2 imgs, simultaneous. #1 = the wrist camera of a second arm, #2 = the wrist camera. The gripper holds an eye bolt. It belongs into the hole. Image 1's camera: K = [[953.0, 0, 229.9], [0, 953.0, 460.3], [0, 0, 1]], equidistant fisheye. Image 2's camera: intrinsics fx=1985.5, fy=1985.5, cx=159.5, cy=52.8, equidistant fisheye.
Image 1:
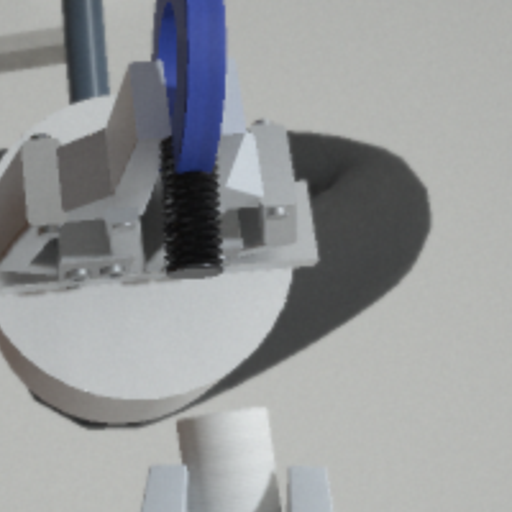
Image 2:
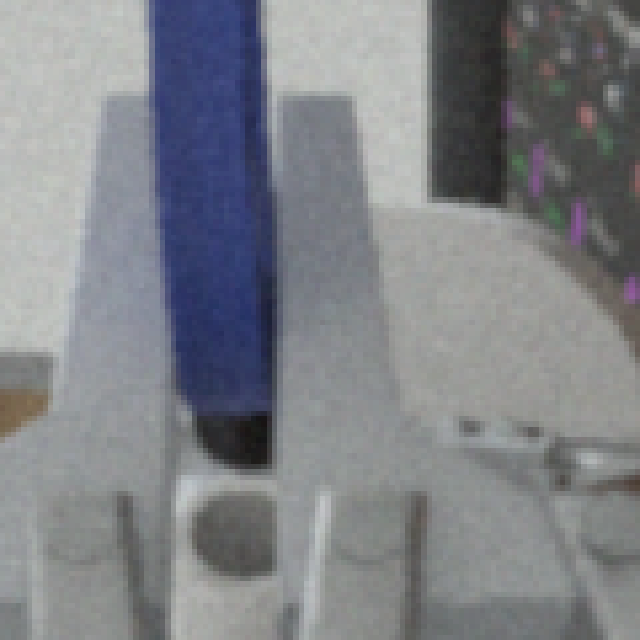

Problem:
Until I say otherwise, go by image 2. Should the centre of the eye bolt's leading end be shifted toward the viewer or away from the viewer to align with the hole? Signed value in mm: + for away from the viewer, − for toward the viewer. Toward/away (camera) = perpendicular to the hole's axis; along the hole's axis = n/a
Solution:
5

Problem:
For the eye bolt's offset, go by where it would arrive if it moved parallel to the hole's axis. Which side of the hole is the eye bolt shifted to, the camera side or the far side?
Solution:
The camera side, 5 mm.

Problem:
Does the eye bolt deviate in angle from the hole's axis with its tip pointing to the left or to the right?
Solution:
right

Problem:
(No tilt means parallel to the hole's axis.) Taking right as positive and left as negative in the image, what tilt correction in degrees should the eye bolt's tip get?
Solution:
-5.3°

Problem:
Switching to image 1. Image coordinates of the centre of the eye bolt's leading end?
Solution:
[194, 274]

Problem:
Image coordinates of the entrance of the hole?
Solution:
[220, 413]

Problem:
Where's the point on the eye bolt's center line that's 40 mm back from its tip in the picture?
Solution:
[183, 50]

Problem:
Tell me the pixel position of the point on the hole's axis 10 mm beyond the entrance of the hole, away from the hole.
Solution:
[211, 350]

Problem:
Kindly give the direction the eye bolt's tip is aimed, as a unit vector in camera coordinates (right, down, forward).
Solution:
[0.06, 1.00, 0.00]

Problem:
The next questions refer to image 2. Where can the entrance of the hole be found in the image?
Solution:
[244, 534]

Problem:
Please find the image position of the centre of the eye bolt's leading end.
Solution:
[251, 427]

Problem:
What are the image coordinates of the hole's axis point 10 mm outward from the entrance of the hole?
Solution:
[247, 473]

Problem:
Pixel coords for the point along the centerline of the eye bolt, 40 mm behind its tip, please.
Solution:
[215, 85]

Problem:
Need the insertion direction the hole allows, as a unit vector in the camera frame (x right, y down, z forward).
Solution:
[0.00, 0.74, 0.67]

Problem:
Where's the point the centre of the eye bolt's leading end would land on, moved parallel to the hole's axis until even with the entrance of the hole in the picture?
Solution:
[243, 574]

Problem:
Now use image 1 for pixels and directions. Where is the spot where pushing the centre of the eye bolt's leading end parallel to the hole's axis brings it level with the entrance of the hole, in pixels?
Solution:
[215, 414]

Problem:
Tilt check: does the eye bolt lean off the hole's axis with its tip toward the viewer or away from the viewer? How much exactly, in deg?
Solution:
toward, 1.0°

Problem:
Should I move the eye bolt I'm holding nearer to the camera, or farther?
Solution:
I should move it nearer.

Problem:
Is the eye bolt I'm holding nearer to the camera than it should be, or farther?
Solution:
It's farther than it should be.
